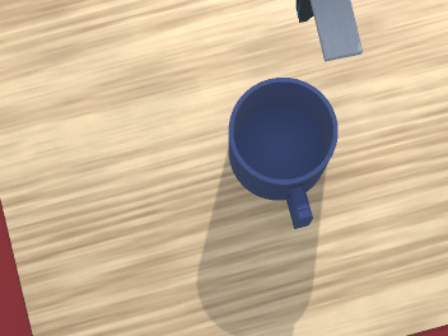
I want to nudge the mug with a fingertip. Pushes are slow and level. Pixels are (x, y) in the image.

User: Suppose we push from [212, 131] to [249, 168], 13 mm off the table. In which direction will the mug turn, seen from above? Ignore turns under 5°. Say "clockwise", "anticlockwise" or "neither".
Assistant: anticlockwise
